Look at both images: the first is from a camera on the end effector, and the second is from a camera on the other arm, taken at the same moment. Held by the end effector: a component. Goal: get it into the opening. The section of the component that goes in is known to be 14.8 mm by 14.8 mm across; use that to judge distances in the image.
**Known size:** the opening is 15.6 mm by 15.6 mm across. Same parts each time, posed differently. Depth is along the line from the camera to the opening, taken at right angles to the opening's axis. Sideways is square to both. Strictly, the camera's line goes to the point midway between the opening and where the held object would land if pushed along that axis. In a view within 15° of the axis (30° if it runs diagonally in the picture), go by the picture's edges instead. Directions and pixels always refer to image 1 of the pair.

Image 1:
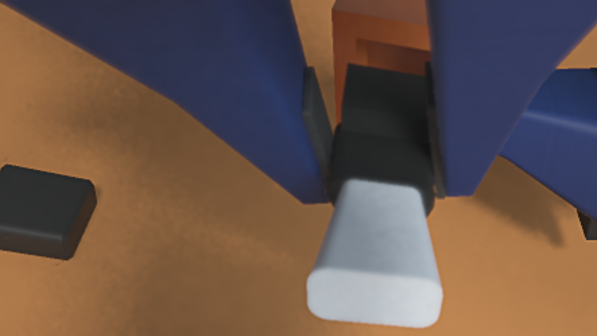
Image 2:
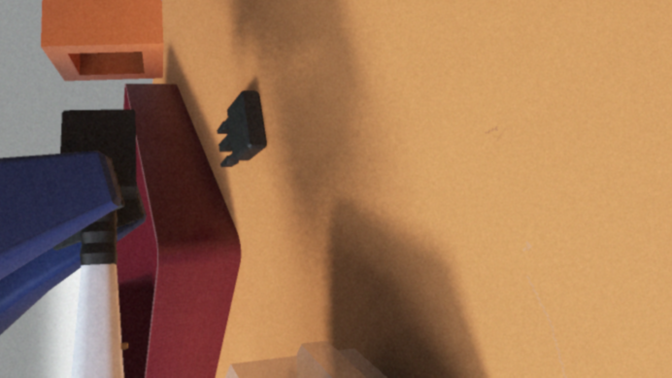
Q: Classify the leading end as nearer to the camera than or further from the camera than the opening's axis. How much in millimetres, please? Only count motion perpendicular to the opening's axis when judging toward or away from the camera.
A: Nearer, 2 mm
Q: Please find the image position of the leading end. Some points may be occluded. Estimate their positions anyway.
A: (386, 107)

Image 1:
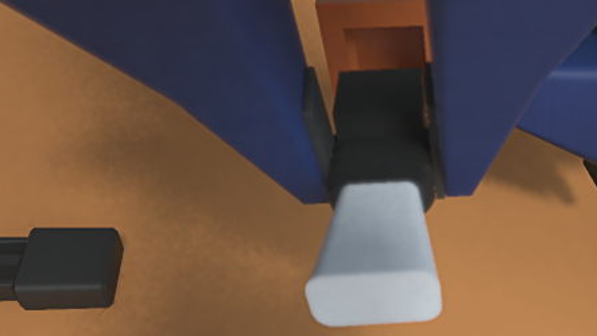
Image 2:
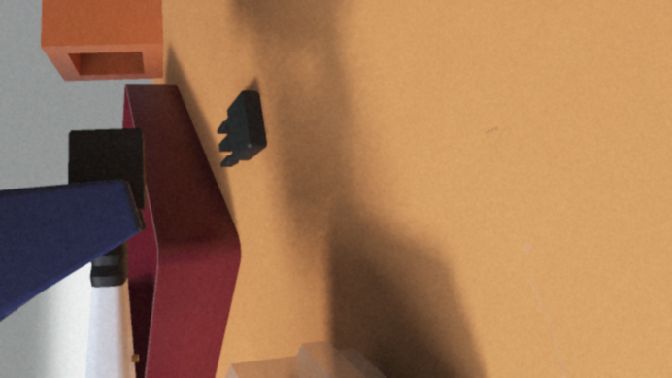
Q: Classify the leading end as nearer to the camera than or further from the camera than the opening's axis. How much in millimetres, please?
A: 0 mm
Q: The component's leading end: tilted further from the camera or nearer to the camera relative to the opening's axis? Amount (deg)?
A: 0.0 degrees
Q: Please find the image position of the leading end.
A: (386, 107)

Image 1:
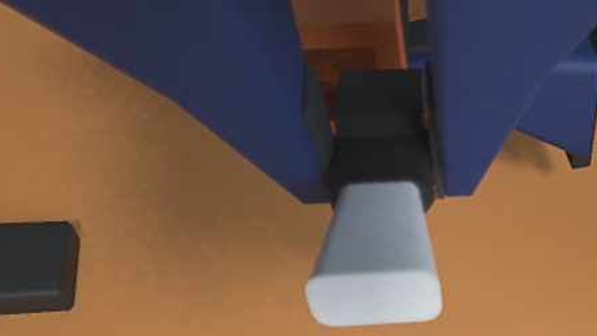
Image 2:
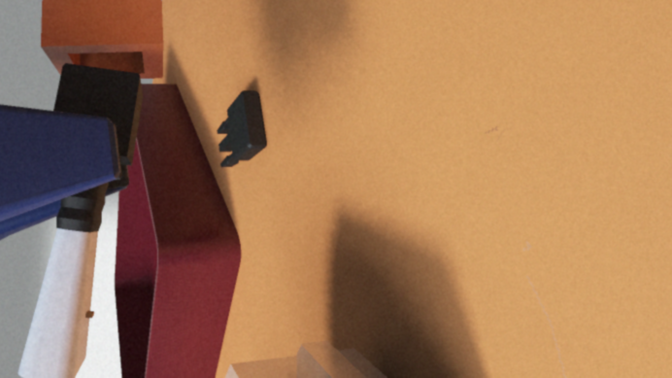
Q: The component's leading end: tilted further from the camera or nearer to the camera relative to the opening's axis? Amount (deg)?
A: Further, 9.9 degrees
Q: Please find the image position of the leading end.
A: (386, 107)

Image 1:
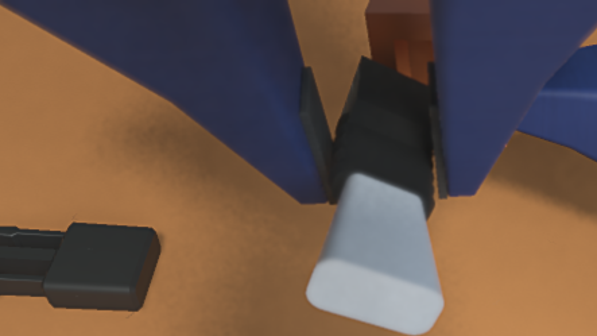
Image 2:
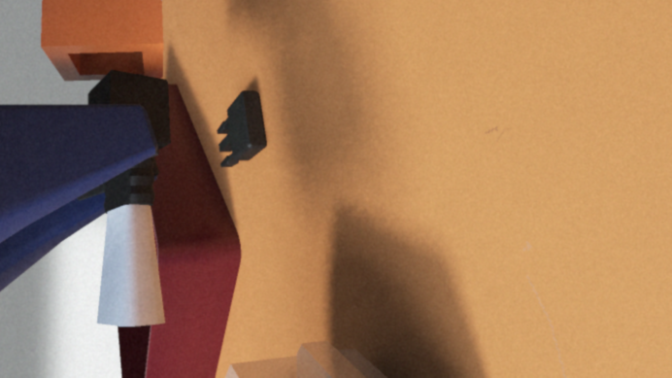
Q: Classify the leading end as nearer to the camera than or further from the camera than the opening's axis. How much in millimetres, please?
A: Further, 7 mm
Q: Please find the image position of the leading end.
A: (387, 107)
